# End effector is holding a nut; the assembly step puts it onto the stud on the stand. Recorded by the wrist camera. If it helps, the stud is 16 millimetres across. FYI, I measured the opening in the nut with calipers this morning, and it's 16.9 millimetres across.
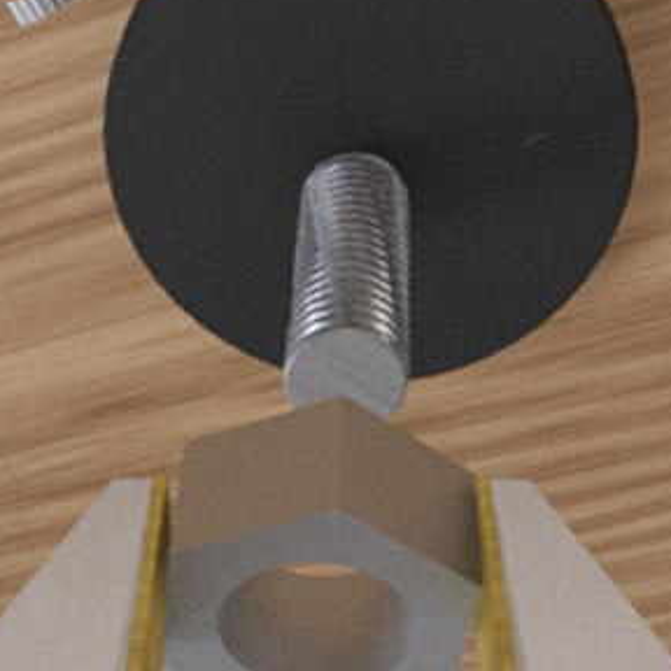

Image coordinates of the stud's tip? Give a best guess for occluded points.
(345, 383)
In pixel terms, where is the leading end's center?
(322, 514)
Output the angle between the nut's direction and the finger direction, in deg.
7
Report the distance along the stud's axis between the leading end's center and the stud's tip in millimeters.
45.2 mm
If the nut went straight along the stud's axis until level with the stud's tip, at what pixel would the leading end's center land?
(338, 262)
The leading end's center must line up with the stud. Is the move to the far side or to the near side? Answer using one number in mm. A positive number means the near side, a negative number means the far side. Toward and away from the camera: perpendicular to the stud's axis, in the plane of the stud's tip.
-16.7
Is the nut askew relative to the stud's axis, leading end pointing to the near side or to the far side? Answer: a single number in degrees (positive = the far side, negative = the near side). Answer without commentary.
-6
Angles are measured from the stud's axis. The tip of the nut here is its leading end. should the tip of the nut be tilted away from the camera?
yes
